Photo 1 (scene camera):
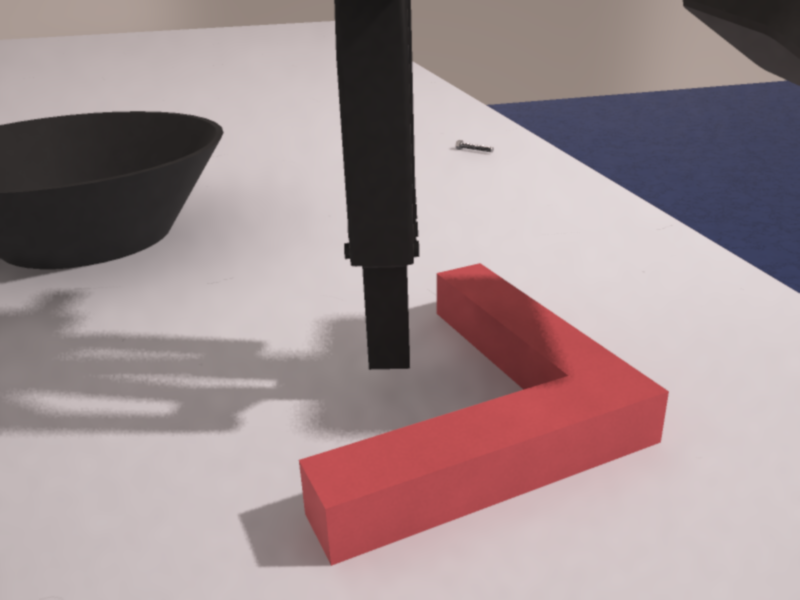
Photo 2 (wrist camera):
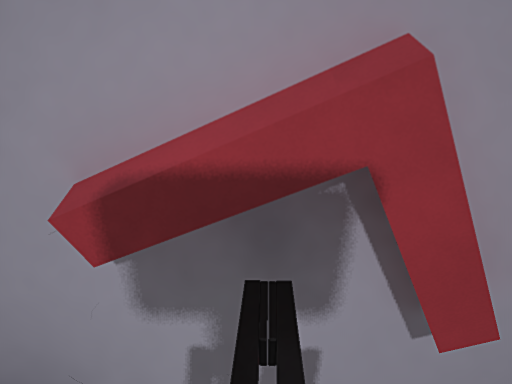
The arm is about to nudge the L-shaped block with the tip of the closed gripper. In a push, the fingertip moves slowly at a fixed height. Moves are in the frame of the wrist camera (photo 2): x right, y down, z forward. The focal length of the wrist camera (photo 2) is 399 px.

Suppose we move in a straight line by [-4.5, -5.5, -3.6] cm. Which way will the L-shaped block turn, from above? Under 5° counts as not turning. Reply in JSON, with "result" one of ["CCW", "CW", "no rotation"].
{"result": "CW"}

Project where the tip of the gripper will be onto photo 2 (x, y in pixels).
[87, 106]

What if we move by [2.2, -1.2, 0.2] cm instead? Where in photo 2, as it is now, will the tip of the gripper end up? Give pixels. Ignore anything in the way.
[332, 257]

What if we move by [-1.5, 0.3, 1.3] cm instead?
[224, 294]

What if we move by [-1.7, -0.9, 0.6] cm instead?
[220, 263]

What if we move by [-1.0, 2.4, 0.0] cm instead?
[239, 365]
